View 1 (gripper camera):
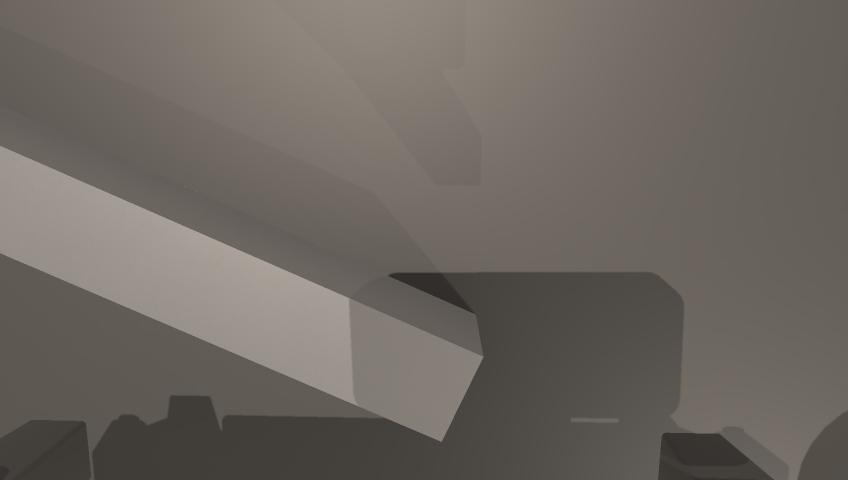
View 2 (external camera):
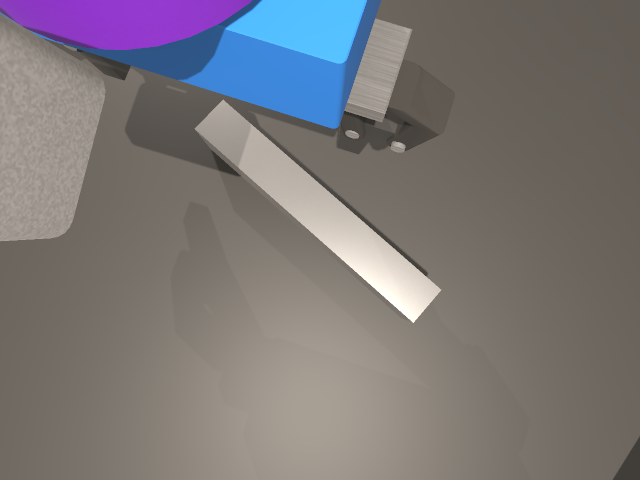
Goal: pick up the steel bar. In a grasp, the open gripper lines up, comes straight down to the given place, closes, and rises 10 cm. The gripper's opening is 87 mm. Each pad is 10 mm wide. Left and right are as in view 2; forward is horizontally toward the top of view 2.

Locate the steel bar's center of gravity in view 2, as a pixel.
(315, 212)
